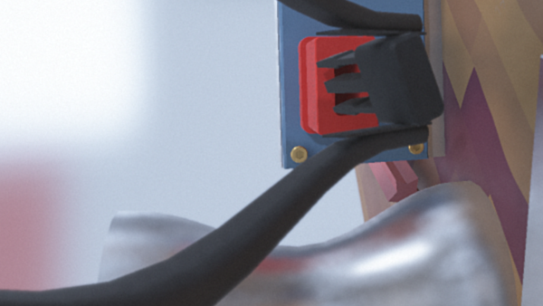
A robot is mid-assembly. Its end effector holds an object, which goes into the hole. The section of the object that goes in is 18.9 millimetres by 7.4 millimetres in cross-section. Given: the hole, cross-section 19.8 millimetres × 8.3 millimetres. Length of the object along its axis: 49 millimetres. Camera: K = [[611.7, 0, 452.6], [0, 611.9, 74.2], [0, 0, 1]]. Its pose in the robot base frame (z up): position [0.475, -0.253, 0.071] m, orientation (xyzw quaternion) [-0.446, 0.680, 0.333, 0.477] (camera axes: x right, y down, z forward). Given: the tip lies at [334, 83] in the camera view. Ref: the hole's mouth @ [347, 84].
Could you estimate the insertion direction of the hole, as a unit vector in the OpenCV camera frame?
[-0.32, 0.01, 0.95]
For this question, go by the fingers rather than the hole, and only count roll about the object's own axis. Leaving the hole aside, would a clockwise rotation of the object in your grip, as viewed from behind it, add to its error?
No
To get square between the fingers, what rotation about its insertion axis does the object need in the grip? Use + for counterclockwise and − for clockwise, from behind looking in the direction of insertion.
-19°
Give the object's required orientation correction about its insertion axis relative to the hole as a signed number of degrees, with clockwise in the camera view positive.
20°
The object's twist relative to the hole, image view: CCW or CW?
CCW
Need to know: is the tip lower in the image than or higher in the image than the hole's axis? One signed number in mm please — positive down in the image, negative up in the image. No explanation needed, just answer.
-0.5
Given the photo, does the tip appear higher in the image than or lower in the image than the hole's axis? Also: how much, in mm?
0.5 mm higher
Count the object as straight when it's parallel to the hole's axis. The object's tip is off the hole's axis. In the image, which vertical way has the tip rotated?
Down
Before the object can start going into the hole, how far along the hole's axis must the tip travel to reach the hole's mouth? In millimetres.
Unclear from nearly end-on: probably 1 to 22 mm. A look from the side would settle it.
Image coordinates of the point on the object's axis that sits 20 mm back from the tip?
[365, 81]
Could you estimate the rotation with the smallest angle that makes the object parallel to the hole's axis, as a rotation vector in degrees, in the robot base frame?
[-16, 7, -1]
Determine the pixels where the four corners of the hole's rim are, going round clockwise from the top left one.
[333, 54], [359, 54], [360, 114], [335, 116]
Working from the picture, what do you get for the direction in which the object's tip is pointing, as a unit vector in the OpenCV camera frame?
[-0.59, 0.04, 0.80]
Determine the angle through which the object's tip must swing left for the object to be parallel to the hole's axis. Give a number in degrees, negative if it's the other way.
-18
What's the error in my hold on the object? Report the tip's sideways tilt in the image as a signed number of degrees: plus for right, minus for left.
-18°
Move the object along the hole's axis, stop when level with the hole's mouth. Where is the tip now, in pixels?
[333, 83]
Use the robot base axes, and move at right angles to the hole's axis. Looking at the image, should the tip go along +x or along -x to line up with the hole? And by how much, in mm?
0.6 mm -x
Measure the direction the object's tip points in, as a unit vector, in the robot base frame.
[0.34, 0.89, 0.30]
